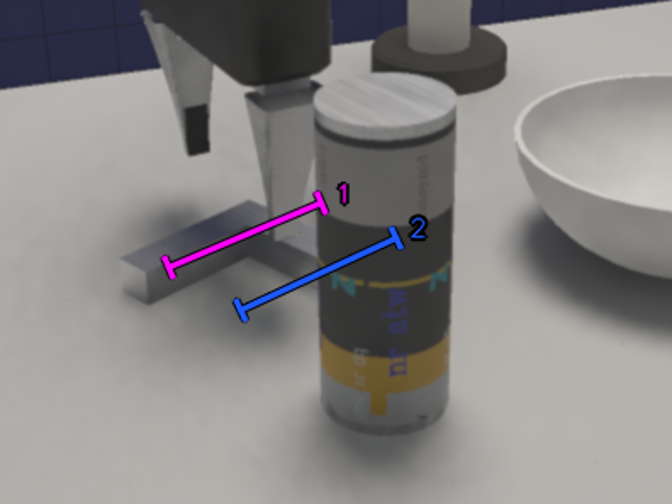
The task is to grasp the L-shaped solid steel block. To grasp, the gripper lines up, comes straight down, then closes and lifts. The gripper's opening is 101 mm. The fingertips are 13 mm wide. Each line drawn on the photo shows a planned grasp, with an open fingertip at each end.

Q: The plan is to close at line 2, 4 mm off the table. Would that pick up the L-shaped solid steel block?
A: Yes
